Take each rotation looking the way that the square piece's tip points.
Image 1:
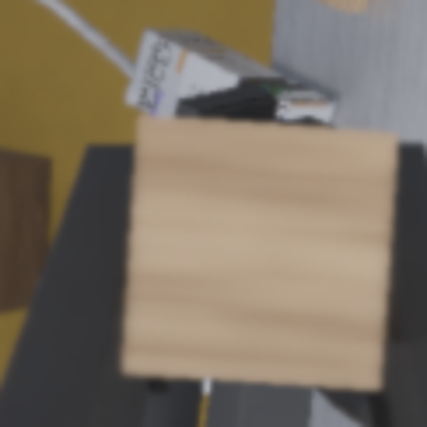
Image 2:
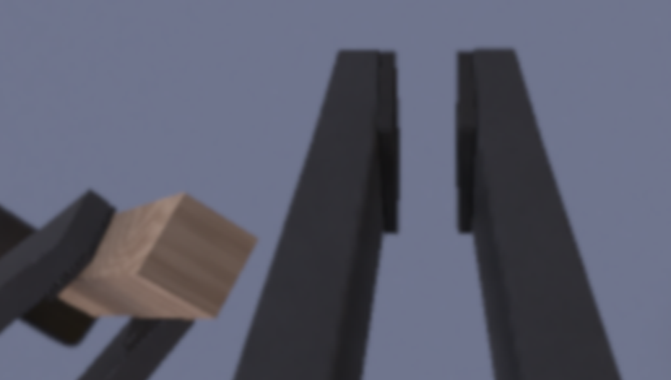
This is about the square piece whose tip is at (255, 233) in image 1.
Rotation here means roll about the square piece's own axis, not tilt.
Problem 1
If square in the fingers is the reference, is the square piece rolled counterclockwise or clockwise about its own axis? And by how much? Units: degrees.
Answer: 4° clockwise

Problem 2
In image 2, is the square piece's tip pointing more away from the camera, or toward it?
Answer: Toward
